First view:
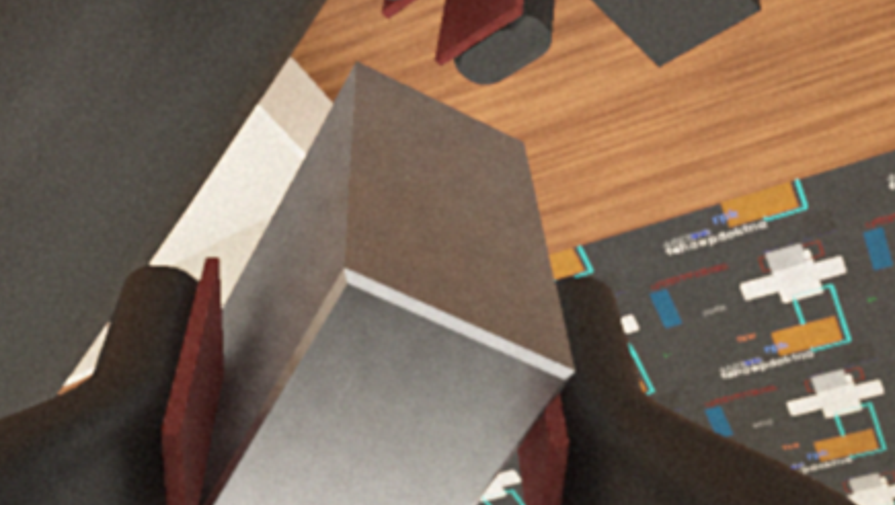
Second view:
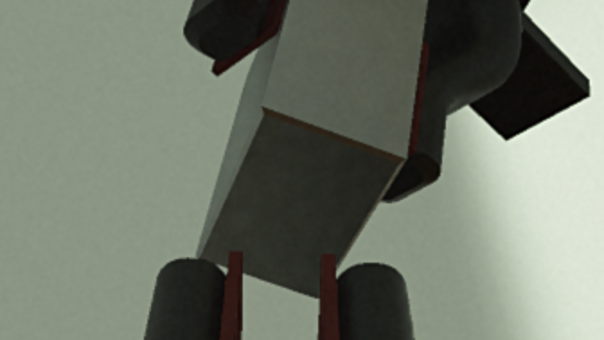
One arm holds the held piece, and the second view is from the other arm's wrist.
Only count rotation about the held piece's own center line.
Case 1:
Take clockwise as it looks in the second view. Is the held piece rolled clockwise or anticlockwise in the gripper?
anticlockwise

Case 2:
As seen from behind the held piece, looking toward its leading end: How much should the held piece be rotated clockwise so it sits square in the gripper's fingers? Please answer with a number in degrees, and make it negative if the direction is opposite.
-26
